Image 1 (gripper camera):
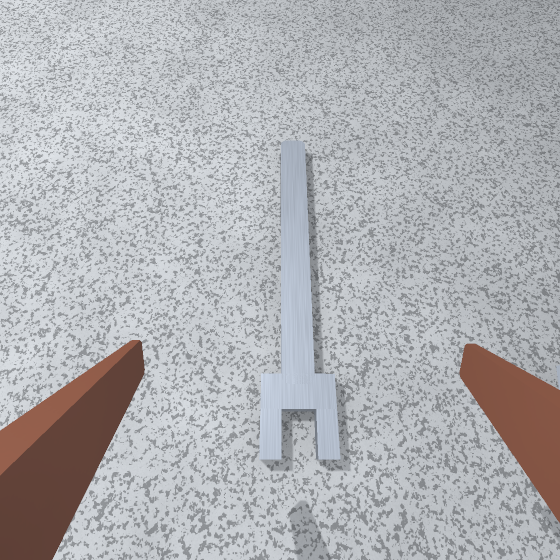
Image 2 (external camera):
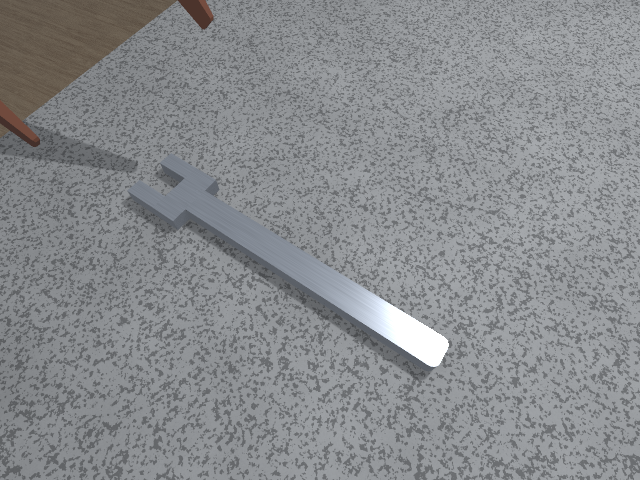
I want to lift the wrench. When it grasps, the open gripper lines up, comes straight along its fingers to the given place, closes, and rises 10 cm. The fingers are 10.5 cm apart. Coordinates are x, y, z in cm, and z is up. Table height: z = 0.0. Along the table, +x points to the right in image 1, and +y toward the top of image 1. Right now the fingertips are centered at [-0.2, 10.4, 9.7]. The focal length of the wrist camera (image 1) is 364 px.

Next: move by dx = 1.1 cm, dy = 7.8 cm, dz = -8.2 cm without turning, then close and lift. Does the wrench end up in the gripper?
No.

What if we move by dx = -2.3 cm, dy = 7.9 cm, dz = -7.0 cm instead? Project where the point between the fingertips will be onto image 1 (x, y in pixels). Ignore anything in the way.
[253, 258]

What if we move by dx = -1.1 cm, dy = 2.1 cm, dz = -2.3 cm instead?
[270, 321]

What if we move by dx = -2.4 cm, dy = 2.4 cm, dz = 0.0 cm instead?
[234, 290]

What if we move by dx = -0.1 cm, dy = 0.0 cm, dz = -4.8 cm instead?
[293, 385]
